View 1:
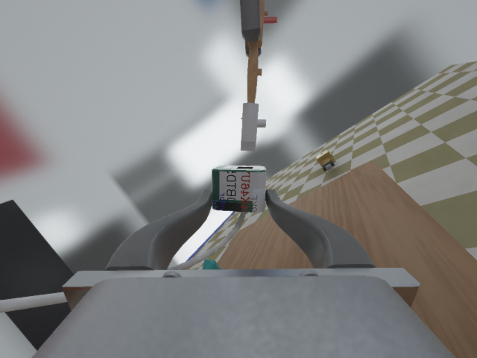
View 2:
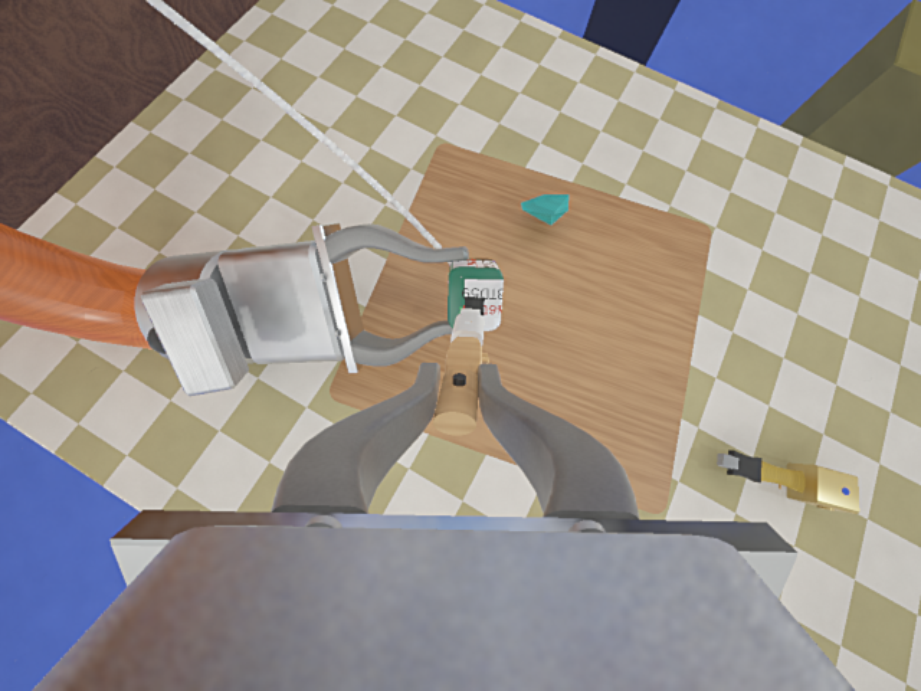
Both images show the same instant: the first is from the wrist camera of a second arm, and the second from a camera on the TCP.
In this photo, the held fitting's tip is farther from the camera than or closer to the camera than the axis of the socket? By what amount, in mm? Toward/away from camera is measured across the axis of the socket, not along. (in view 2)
2 mm farther

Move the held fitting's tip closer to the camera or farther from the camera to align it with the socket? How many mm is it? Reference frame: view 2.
2 mm closer

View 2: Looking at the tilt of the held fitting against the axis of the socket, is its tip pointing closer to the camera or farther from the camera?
closer
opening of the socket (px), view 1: [245, 167]
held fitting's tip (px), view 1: [248, 150]
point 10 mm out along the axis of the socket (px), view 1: [245, 152]
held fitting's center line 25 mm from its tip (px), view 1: [250, 109]
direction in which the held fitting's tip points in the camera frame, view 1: [-0.05, 0.96, 0.26]
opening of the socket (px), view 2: [474, 306]
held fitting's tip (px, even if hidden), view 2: [470, 317]
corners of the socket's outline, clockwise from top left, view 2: [464, 296], [484, 297], [483, 316], [464, 315]
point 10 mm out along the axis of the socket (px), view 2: [475, 312]
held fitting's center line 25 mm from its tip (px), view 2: [467, 338]
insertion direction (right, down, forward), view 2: [-0.01, -0.39, 0.92]
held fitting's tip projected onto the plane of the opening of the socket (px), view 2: [469, 310]
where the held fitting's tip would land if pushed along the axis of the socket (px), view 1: [248, 168]

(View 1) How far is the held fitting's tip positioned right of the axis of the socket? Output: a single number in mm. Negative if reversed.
2

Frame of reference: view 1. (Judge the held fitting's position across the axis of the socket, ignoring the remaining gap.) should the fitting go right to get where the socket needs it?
no
